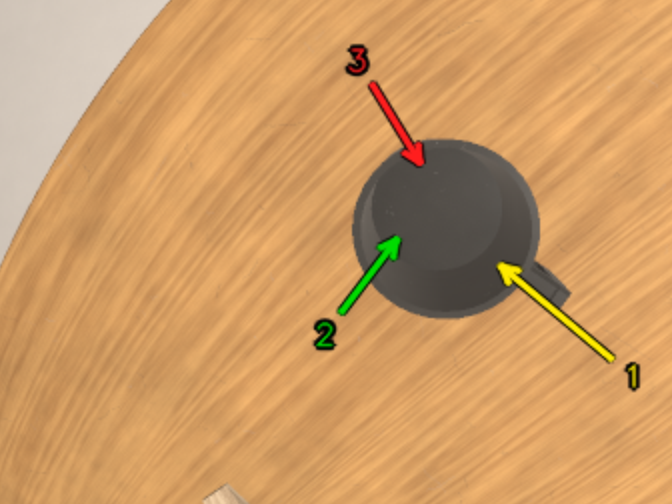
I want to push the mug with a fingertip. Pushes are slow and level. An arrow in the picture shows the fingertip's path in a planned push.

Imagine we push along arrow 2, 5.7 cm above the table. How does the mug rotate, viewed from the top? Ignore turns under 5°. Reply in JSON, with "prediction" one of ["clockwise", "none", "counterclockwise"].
{"prediction": "clockwise"}
